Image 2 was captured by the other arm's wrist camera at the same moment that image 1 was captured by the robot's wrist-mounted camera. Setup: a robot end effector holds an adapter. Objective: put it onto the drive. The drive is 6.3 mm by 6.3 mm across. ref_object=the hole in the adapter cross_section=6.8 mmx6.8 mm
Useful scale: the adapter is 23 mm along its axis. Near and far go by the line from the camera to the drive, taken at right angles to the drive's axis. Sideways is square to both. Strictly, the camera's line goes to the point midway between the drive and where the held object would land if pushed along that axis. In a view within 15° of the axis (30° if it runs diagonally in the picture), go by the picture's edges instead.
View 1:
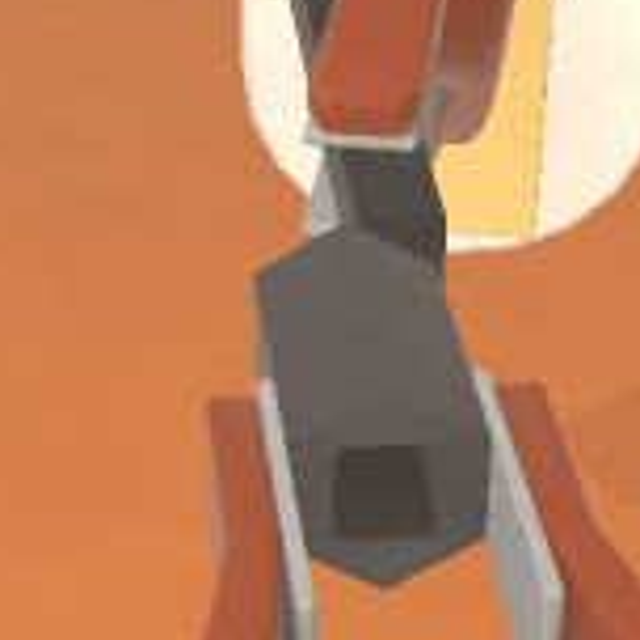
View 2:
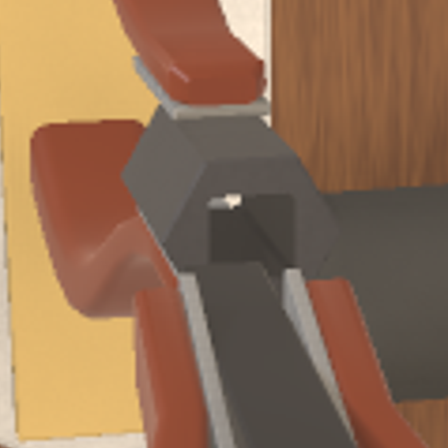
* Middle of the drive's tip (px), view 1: [400, 255]
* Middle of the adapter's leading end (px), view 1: [343, 314]
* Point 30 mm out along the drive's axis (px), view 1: [464, 502]
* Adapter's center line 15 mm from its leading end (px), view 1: [370, 423]
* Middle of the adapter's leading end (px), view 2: [252, 237]
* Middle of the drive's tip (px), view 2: [221, 303]
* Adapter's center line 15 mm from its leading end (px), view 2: [219, 192]
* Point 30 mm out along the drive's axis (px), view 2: [180, 206]
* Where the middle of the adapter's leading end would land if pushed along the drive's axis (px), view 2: [257, 247]
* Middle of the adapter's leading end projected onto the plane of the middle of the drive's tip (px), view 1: [338, 292]

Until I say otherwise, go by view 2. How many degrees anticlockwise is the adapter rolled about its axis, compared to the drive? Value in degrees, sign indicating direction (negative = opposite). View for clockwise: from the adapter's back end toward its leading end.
0

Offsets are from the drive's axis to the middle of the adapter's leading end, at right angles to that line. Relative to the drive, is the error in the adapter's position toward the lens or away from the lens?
Toward the lens

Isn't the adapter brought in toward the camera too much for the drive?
Yes

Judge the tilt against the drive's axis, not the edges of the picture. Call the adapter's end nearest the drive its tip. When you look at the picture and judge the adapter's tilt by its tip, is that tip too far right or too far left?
The tip is too far right.

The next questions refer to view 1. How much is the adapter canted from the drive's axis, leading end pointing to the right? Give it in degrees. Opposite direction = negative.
-1
